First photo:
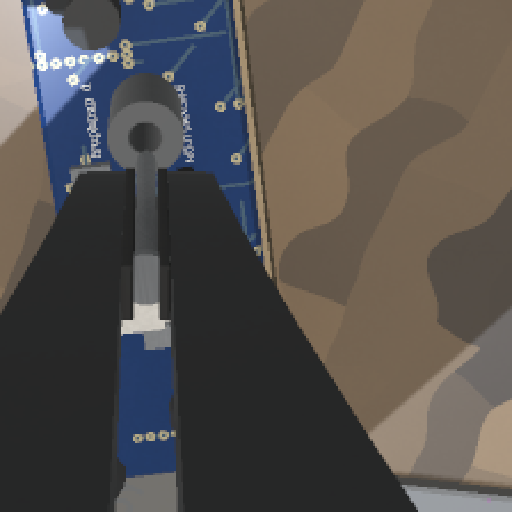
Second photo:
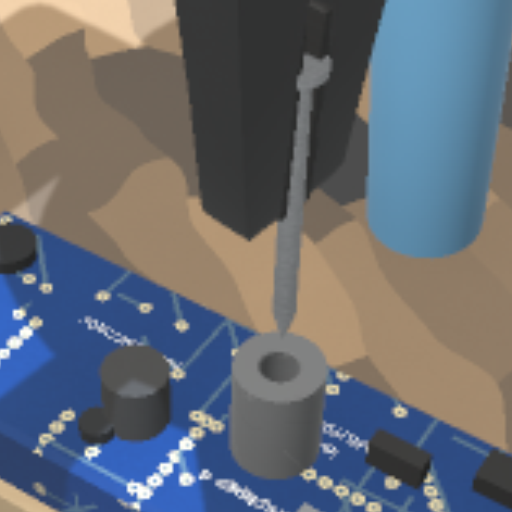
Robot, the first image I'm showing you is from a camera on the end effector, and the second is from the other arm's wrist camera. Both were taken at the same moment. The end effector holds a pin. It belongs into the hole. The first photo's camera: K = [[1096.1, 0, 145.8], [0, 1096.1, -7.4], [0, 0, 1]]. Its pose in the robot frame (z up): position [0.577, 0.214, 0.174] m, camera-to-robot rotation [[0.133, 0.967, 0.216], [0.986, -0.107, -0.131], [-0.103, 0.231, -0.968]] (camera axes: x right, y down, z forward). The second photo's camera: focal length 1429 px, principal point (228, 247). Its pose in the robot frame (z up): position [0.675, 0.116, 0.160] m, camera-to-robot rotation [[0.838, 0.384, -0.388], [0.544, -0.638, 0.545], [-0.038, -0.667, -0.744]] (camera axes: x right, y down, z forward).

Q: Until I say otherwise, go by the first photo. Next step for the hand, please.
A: It's lined up and straight, so guide it straight in.
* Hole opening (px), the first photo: (145, 138)
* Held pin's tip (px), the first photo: (146, 151)
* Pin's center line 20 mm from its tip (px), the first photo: (146, 216)
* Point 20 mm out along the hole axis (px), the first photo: (145, 199)
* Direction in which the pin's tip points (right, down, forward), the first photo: [0.00, -0.22, 0.98]
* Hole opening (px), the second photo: (279, 366)
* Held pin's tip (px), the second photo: (282, 336)
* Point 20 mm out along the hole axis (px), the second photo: (288, 225)
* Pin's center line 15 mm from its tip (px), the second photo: (289, 229)
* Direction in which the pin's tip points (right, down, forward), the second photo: [-0.02, 0.73, 0.68]
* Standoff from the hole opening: 4.5 mm
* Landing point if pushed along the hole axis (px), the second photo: (280, 365)
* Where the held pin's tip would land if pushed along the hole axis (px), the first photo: (146, 138)
